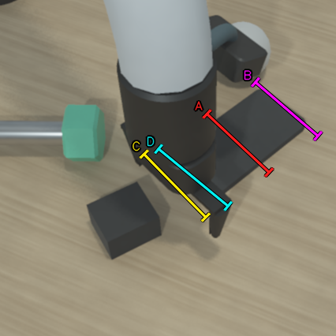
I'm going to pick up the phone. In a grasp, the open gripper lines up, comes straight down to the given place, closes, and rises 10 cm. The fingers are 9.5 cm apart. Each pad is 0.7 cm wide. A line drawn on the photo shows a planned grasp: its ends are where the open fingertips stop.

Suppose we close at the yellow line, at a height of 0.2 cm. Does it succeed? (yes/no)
no
